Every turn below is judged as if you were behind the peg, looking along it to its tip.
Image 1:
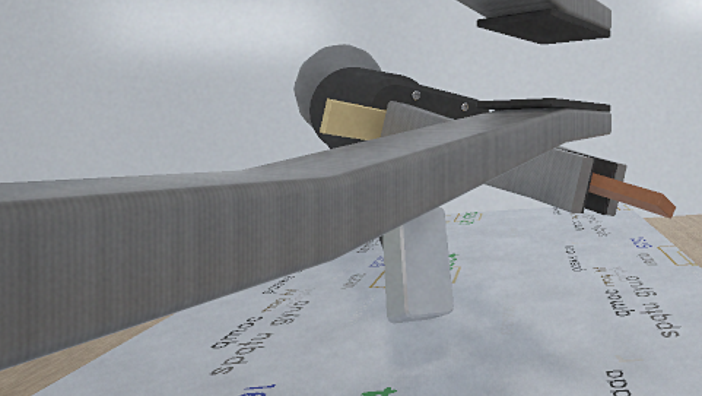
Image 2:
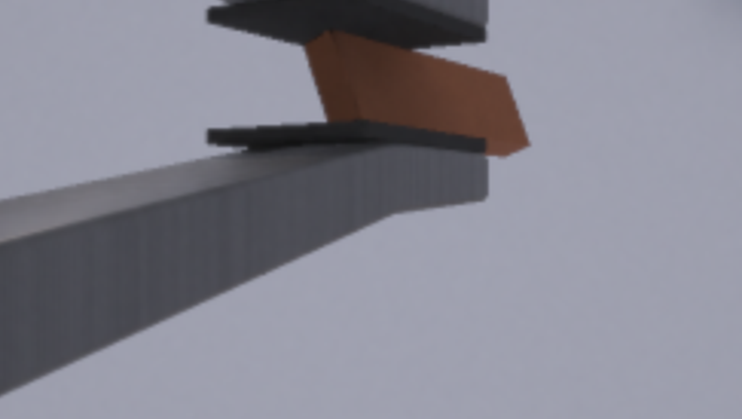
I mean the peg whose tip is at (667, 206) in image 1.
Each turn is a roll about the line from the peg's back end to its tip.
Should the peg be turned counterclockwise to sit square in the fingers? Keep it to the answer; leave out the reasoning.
No
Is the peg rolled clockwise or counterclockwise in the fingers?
Counterclockwise
